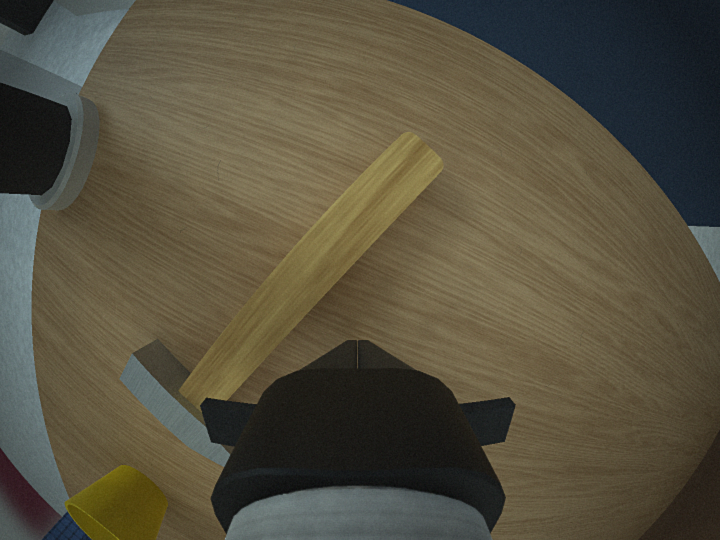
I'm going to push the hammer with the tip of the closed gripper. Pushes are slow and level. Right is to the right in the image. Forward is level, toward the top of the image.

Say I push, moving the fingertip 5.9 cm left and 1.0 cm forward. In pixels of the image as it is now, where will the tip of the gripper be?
[240, 333]

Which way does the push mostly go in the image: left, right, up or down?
left

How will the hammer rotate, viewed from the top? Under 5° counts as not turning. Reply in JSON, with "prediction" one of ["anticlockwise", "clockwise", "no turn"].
{"prediction": "anticlockwise"}

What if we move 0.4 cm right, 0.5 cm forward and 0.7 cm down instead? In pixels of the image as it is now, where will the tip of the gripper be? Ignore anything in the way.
[366, 341]

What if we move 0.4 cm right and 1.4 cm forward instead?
[366, 328]
